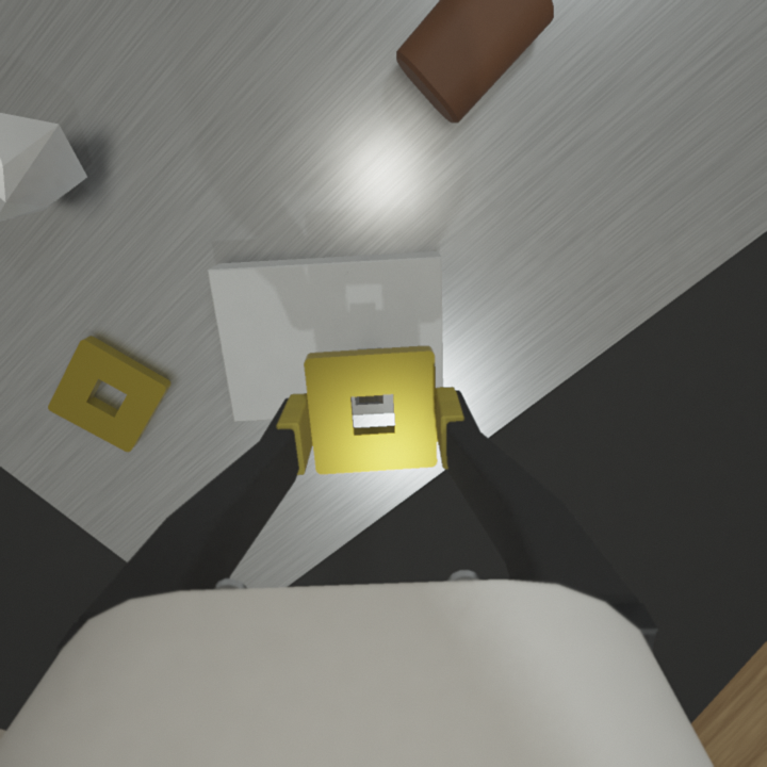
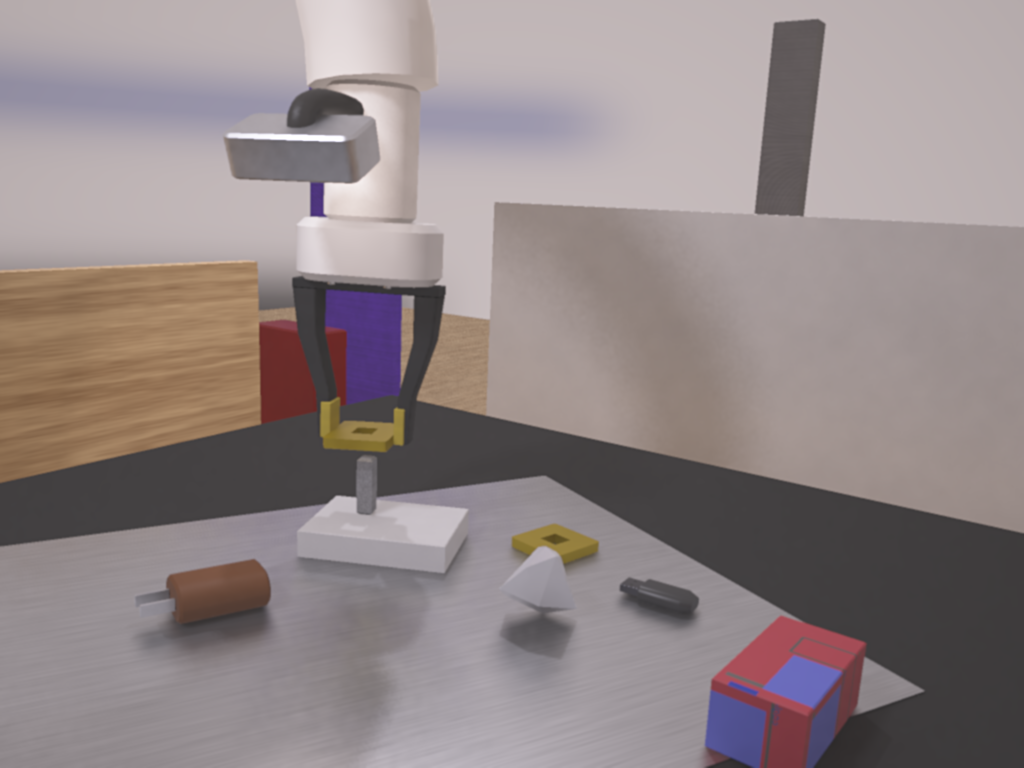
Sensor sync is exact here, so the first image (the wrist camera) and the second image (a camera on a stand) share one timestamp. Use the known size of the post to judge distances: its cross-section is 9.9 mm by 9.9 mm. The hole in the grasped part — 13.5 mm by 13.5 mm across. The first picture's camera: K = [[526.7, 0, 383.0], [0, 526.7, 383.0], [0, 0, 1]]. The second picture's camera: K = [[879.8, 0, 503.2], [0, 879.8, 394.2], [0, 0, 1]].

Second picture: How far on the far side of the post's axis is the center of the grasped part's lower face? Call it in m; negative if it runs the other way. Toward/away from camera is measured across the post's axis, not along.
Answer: 0.0015
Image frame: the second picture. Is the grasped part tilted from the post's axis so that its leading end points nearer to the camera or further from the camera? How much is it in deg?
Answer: 1 degree further
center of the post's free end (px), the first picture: (368, 393)
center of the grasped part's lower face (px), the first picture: (373, 407)
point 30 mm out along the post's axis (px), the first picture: (365, 432)
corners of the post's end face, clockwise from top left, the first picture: (357, 384), (377, 383), (378, 401), (359, 402)
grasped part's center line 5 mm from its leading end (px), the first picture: (373, 413)
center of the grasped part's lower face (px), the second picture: (364, 440)
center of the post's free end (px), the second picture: (367, 456)
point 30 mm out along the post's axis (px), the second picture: (367, 410)
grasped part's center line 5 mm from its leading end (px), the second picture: (364, 433)
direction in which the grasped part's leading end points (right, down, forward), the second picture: [-0.01, 0.97, 0.24]
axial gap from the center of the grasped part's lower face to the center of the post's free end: 0.0101 m
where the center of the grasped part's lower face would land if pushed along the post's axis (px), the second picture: (364, 456)
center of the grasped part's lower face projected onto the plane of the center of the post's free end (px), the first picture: (373, 395)
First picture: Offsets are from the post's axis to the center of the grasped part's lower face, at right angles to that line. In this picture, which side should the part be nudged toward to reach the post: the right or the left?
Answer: It should be nudged toward the left.
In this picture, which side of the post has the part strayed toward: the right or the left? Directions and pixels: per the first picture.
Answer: It has strayed toward the right.
